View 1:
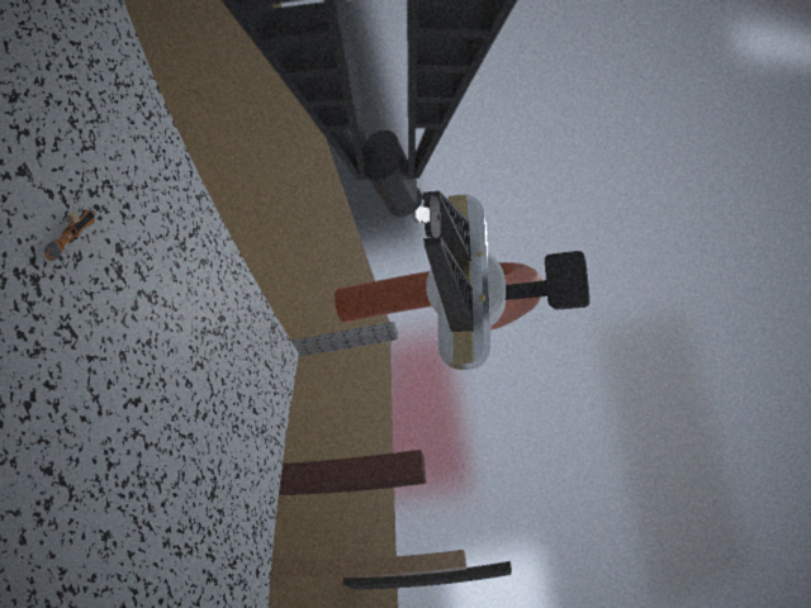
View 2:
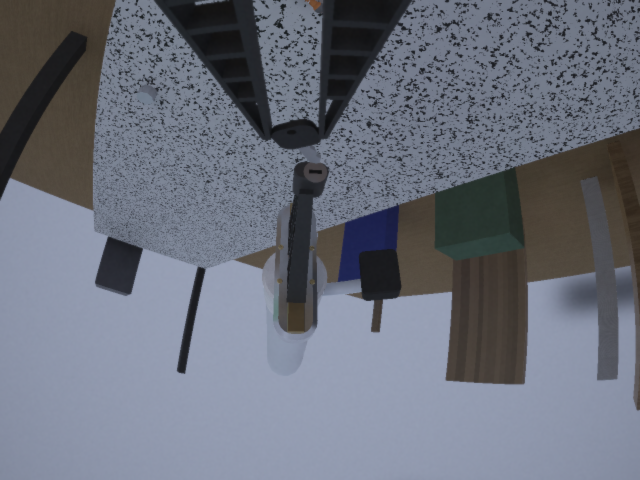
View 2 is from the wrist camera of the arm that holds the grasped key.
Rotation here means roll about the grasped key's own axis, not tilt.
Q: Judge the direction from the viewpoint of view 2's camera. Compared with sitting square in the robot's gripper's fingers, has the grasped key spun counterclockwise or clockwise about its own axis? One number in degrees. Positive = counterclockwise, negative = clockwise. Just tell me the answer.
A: +4
